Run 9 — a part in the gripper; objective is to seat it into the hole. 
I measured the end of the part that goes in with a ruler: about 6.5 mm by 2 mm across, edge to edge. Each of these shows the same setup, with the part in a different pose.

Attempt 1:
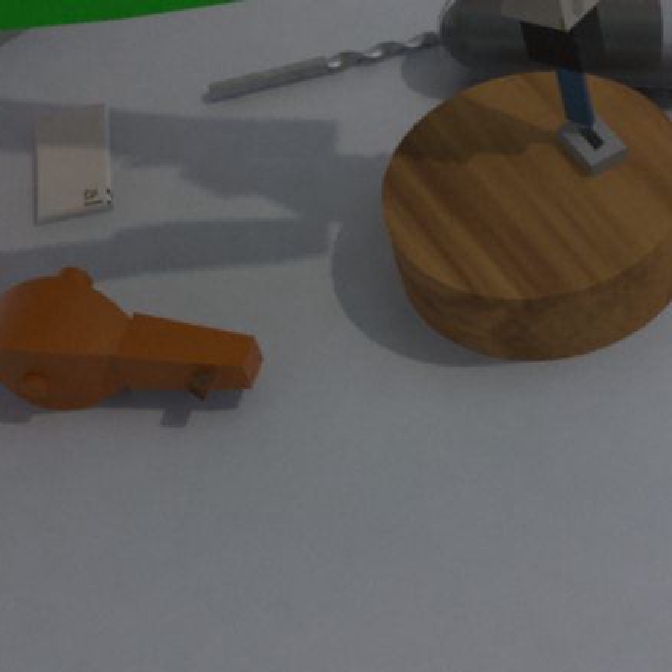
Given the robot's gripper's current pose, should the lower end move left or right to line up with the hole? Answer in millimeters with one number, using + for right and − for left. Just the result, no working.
1.4

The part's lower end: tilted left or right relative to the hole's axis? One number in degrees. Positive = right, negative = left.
3

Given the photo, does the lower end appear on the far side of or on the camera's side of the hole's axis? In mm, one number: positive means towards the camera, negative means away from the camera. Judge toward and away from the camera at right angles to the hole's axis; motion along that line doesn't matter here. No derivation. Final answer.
-3.6

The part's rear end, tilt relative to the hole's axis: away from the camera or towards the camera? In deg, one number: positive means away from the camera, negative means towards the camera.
9
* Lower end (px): (582, 121)

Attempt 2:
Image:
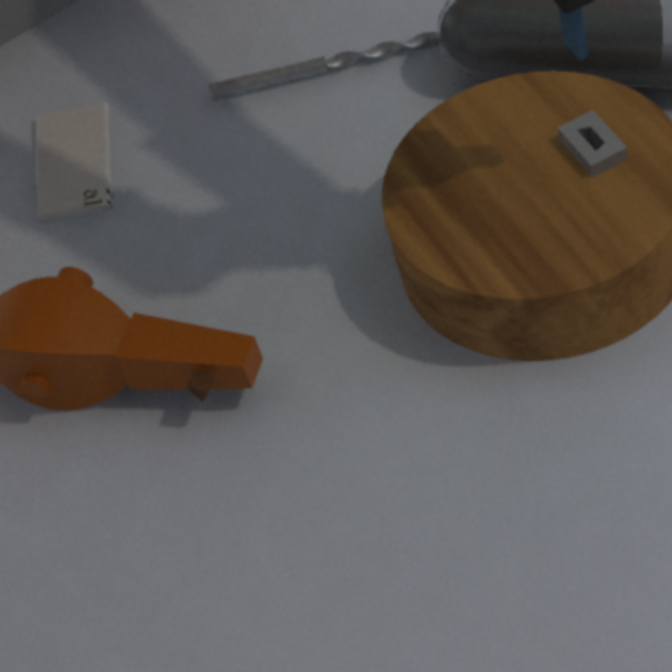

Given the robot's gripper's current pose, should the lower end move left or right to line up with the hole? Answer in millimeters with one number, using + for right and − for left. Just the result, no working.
0.4

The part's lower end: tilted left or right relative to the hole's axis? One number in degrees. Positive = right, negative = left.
0

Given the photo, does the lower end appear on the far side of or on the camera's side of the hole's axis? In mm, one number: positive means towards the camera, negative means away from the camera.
0.2

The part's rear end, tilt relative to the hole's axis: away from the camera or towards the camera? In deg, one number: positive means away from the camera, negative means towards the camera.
0
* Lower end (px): (576, 50)
